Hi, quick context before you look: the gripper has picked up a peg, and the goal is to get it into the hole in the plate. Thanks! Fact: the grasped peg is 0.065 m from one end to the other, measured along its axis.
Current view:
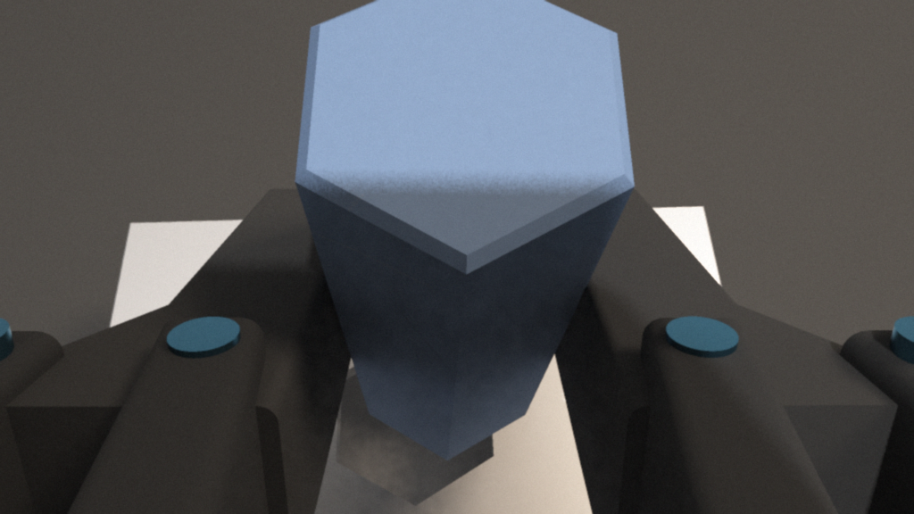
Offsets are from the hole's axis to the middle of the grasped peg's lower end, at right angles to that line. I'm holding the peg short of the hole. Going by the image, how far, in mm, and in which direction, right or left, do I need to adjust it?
5.3 mm, left

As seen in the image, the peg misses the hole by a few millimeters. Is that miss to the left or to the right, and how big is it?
To the right, 5.3 mm

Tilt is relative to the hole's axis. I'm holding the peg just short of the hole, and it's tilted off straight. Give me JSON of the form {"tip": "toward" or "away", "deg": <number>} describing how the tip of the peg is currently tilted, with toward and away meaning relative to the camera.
{"tip": "away", "deg": 4}

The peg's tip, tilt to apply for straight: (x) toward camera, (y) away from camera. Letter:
x

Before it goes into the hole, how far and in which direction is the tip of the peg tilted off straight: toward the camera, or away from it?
4° away from the camera

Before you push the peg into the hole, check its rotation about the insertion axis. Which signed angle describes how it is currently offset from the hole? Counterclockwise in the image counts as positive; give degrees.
-2°

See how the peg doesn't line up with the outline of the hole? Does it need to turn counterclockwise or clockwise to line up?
counterclockwise

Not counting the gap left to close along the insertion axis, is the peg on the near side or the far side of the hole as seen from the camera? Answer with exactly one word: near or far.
far

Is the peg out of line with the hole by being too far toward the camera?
No
